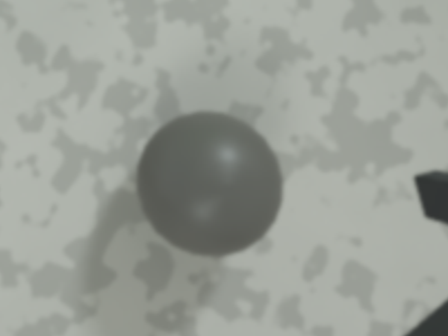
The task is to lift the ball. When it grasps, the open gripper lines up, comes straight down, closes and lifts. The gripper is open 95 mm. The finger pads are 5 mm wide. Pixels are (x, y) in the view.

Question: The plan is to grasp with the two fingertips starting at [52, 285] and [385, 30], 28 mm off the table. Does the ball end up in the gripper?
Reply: No.
